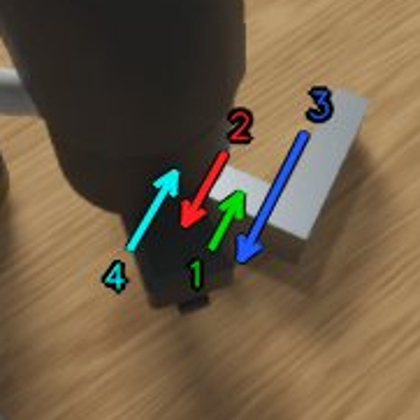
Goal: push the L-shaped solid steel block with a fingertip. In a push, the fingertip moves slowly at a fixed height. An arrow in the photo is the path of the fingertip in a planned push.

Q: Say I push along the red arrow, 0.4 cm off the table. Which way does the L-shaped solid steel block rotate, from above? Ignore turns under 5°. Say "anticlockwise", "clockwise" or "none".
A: anticlockwise
